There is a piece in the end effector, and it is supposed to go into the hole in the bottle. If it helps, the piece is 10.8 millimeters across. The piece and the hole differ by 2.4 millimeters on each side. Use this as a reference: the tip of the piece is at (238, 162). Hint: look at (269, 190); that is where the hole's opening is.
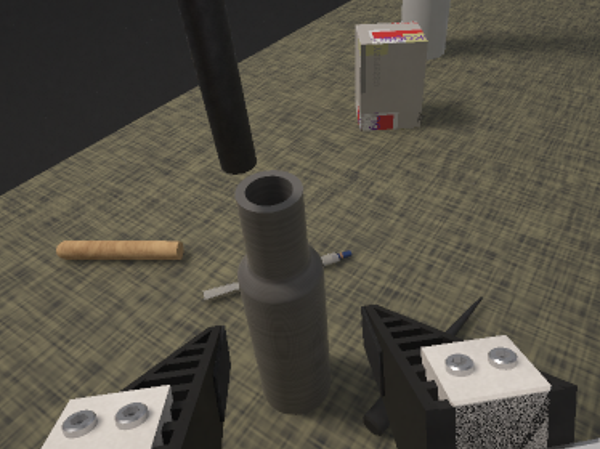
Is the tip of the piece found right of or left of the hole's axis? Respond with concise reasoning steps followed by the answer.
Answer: Tip at (238, 162), hole at (269, 190)
Gap along the axis ≈ 14.8 mm
Pushed straight in, it lands at (245, 200)
Its miss has a component of 24.5 px left
Scale that way ≈ 3.16 px/mm
Offset = 24.5 / 3.16 = 7.8 mm
So: left
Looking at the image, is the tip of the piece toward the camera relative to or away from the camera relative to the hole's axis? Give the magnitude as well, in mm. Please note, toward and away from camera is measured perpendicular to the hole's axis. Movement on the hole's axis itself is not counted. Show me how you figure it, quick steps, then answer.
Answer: Tip at (238, 162), hole at (269, 190)
Gap along the axis ≈ 14.8 mm
Pushed straight in, it lands at (245, 200)
Its miss has a component of 6.6 px toward the camera
Scale that way ≈ 1.93 px/mm
Offset = 6.6 / 1.93 = 3.4 mm
So: 3.4 mm toward
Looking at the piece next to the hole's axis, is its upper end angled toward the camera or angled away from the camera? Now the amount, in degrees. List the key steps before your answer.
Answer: Tip at (238, 162)
30 mm back along its center line: (217, 71)
If it were straight, that would be at (221, 68)
The difference has a component of 2.8 px toward the camera
At about 1.64 px/mm, that's 2.8 / 1.64 = 1.7 mm
Its upper end leans asin(1.7 / 30) = 3° that way, so its tip points away from the camera
So: 3° toward
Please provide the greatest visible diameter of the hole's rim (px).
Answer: 49
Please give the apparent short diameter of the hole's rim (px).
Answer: 29
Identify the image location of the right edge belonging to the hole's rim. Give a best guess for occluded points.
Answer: (292, 186)
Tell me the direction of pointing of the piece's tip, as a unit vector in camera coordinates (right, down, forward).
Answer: [0.04, 0.73, 0.69]
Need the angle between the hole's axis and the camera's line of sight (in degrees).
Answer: 52
